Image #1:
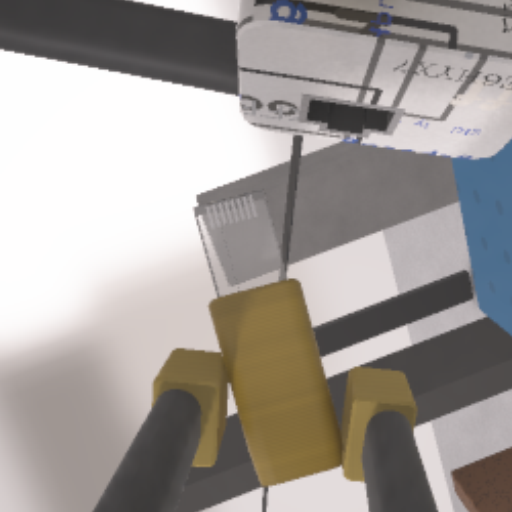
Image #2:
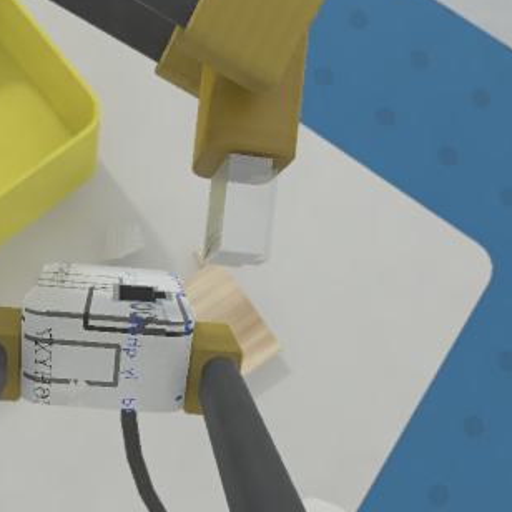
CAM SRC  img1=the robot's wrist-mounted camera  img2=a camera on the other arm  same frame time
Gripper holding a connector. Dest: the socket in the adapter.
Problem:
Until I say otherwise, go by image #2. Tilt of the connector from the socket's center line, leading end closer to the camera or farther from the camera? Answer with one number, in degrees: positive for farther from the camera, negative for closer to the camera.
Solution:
-21
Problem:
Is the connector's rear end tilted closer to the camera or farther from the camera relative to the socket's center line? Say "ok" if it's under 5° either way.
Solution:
farther
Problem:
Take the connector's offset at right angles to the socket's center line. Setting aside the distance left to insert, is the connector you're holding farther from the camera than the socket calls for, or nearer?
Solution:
Nearer
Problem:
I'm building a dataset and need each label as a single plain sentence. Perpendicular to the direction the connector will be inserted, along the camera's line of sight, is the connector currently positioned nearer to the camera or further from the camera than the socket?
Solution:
It is positioned nearer to the camera.
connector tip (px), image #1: (229, 202)
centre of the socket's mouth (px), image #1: (349, 115)
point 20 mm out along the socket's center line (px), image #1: (335, 253)
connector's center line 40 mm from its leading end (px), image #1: (294, 437)
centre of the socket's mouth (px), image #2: (136, 293)
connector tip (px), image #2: (230, 259)
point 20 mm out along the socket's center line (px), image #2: (146, 187)
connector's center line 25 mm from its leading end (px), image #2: (246, 106)
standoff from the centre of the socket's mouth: 11 mm
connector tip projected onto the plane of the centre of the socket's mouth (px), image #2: (220, 324)
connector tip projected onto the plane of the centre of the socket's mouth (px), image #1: (236, 135)
